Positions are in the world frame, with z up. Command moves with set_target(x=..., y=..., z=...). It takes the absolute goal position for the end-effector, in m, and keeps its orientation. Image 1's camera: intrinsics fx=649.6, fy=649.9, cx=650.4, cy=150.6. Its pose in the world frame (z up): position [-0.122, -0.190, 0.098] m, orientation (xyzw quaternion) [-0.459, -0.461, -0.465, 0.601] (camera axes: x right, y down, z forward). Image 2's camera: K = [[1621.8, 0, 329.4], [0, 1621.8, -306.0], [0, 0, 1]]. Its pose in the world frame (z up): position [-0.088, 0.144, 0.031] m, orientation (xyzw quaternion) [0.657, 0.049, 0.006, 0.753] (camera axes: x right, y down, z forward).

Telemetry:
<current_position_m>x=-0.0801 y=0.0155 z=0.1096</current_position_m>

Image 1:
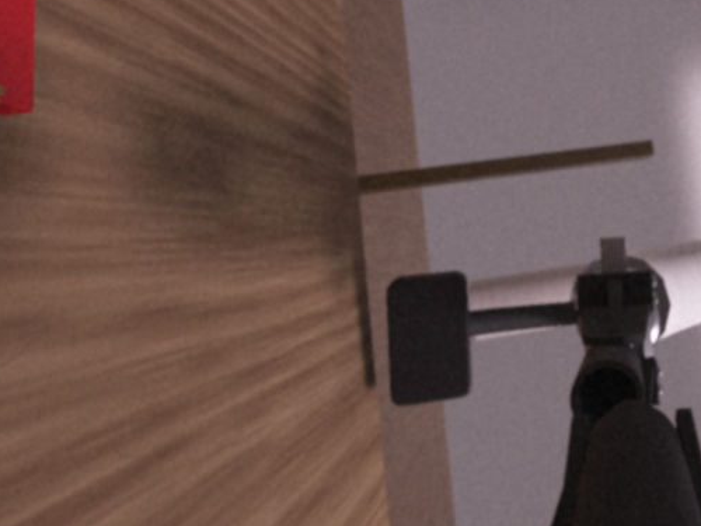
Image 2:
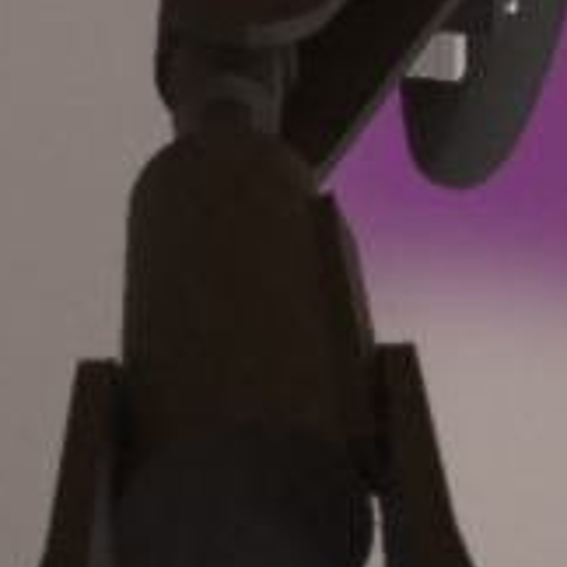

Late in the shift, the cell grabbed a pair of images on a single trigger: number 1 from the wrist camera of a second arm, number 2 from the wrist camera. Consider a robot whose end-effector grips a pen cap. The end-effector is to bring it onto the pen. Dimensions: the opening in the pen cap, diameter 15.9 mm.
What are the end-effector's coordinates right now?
x=-0.0801 y=0.0155 z=0.1096
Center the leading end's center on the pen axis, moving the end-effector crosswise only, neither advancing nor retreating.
set_target(x=-0.0794, y=0.0149, z=0.1156)
